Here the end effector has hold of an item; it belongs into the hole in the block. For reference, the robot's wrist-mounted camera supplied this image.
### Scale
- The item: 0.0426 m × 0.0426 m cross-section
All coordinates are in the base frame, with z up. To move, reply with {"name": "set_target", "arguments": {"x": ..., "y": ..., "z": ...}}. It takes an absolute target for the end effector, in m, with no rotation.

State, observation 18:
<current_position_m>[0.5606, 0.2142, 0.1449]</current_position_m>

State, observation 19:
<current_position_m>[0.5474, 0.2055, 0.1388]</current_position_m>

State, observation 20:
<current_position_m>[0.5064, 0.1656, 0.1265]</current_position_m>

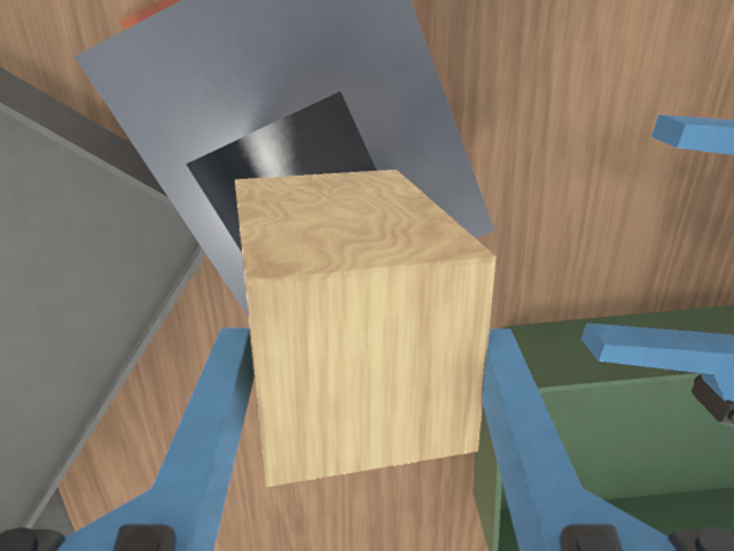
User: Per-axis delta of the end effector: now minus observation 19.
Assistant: [-0.0410, -0.0399, -0.0123]
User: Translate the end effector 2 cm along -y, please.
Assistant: {"name": "set_target", "arguments": {"x": 0.5064, "y": 0.1456, "z": 0.1265}}
